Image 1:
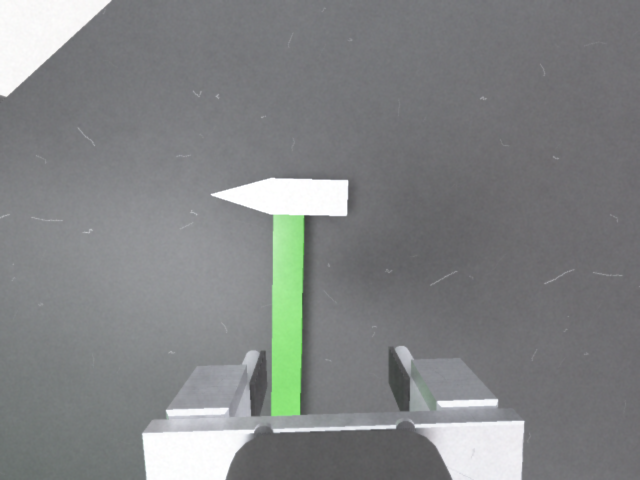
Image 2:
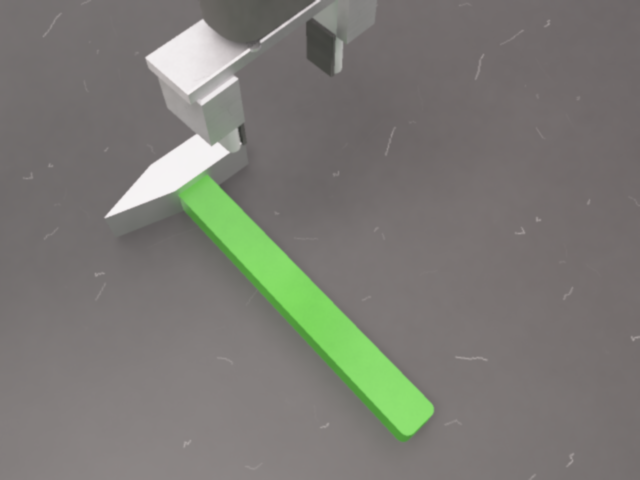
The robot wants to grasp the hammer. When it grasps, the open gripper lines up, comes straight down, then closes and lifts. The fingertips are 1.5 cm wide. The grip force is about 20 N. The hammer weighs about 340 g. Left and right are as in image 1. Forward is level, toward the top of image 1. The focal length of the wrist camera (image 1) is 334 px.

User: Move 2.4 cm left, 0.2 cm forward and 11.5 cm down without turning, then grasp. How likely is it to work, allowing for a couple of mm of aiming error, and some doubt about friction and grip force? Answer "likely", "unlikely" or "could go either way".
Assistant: likely
